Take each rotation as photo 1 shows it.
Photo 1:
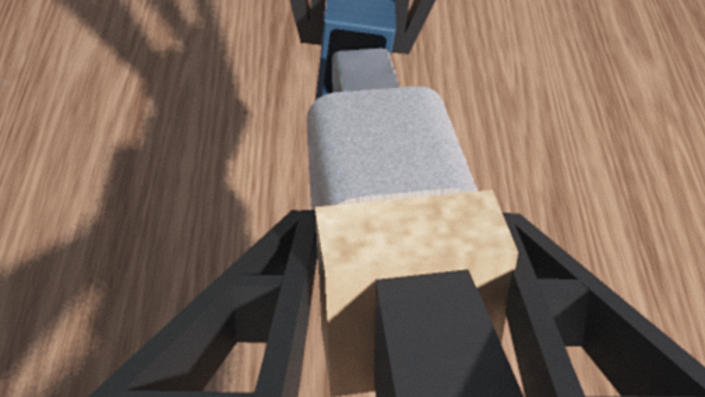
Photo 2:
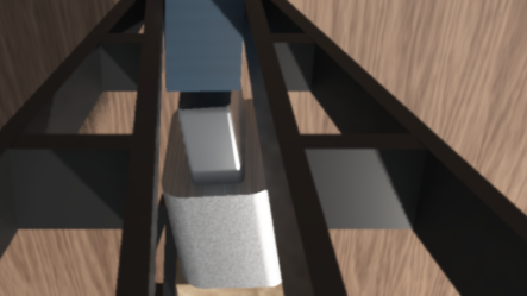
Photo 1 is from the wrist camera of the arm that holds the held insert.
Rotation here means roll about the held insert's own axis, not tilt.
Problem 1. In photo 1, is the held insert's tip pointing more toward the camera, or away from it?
away
